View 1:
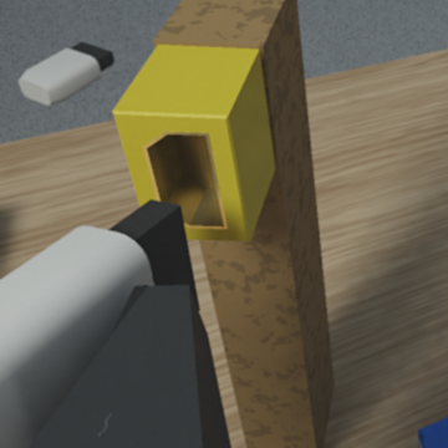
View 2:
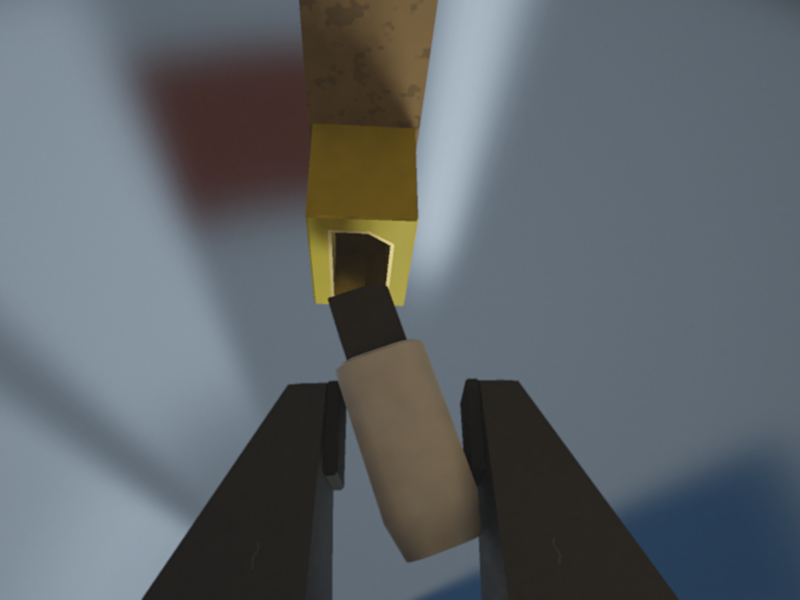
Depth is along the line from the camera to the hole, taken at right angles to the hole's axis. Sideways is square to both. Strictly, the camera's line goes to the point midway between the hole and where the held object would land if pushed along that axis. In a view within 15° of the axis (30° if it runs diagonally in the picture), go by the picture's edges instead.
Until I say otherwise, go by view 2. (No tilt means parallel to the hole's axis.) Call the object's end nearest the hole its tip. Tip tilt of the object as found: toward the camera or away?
As found, the tip is tilted 10.7° toward the camera.
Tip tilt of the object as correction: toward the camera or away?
As correction, the tip should be tilted 10.7° away from the camera.
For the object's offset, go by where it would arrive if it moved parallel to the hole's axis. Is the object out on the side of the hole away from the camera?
No
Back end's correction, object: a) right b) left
b
